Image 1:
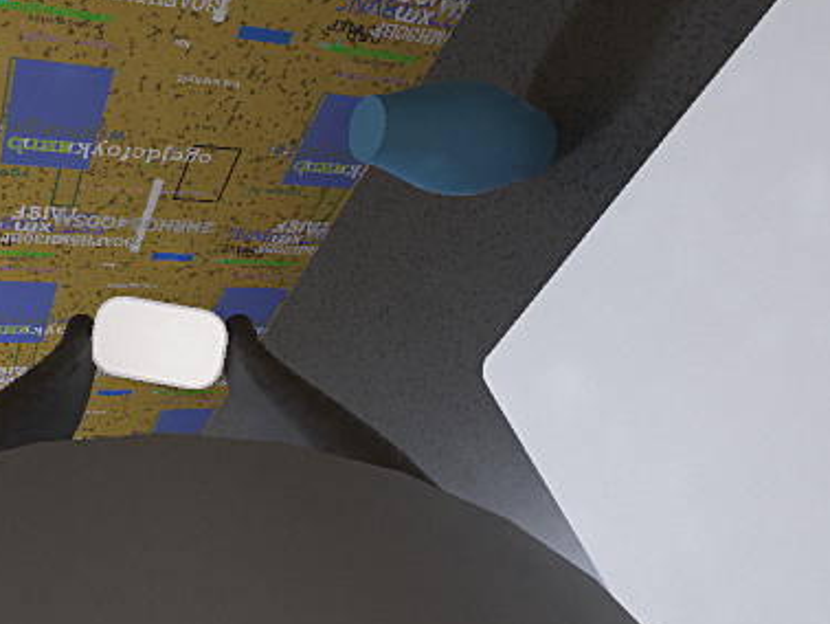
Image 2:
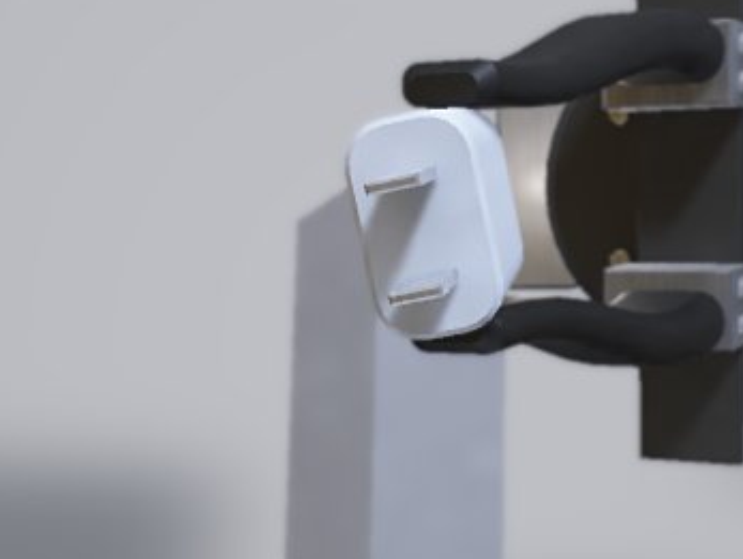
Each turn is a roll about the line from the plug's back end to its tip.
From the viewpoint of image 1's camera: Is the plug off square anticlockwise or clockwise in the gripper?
Clockwise
